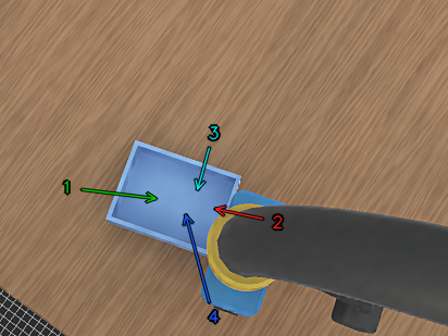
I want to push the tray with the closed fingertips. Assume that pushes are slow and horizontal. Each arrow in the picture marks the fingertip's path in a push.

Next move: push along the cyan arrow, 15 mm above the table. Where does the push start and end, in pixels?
From (209, 147) to (197, 189)

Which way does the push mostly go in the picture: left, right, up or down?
down

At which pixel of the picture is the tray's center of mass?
(174, 200)

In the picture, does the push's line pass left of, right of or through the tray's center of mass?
Right of it

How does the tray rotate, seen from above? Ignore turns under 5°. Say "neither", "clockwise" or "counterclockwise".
clockwise
